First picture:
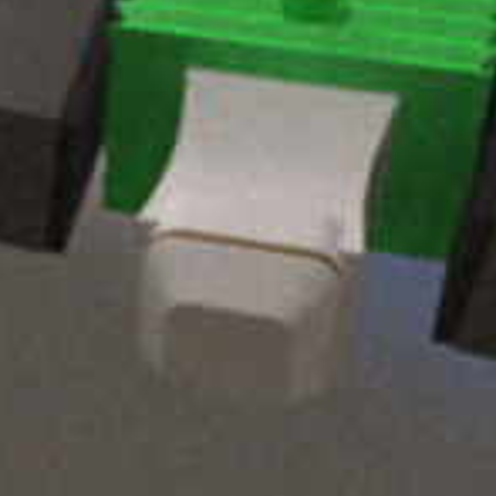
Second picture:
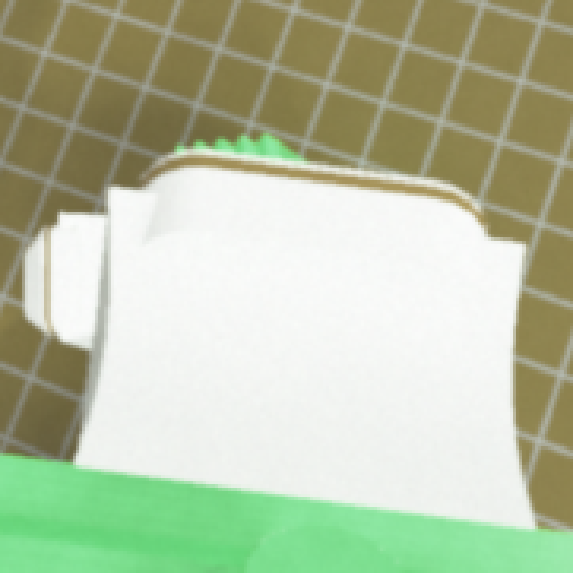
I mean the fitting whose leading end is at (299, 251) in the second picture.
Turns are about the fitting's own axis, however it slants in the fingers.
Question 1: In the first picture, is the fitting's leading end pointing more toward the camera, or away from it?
Toward
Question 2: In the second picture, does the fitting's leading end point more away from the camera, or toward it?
Away
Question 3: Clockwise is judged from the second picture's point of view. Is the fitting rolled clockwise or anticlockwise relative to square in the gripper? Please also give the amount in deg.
Clockwise, 5°
